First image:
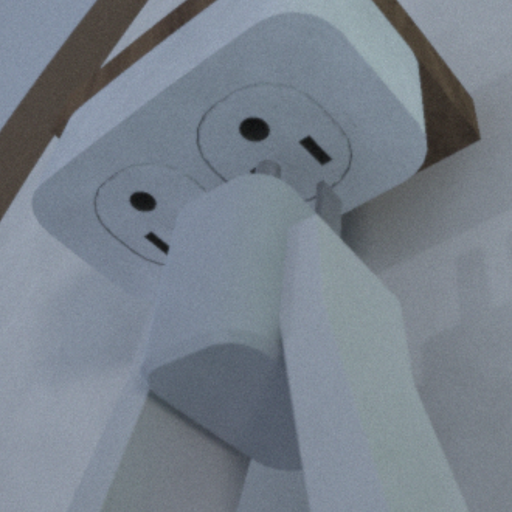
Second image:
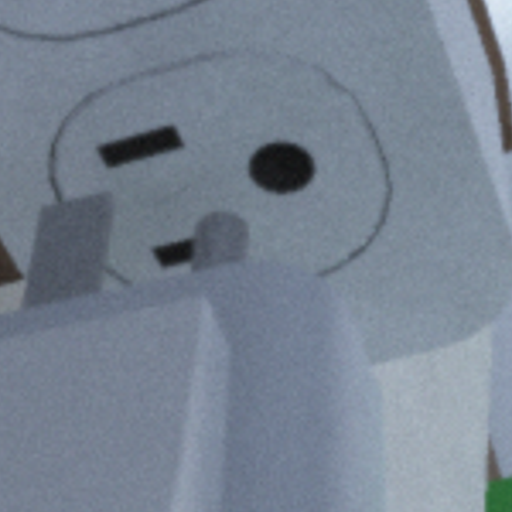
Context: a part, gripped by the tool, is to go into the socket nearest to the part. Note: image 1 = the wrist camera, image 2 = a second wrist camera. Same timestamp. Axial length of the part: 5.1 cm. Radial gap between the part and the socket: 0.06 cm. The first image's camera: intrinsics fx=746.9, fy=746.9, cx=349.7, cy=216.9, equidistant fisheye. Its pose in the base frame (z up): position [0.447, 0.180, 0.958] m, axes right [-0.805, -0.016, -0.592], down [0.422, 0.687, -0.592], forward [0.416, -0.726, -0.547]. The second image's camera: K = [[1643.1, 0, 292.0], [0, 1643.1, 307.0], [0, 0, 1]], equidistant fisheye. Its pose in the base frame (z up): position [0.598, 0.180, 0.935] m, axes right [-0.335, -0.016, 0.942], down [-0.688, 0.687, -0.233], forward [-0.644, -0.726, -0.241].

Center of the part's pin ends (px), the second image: (159,243)
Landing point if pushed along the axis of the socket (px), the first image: (289,166)
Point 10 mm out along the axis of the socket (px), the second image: (214,259)

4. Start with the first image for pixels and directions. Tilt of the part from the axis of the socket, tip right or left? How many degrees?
0°

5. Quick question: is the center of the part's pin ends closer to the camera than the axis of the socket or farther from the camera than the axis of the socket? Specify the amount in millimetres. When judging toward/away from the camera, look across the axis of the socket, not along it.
3.9 mm farther
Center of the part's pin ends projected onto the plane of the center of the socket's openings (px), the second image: (164,197)
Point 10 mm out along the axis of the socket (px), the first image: (268,182)

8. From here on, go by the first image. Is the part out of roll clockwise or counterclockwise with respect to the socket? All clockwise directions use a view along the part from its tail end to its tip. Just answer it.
Clockwise

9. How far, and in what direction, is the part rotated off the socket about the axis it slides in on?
3 degrees clockwise
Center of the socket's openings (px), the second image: (220,184)

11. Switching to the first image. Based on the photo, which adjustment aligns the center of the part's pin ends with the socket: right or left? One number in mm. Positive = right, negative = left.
-3.6

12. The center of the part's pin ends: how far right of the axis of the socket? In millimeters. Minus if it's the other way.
3.6
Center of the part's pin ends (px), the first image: (287,187)
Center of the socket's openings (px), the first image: (273,149)
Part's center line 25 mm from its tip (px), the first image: (276,285)
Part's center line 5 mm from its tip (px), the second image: (154,281)
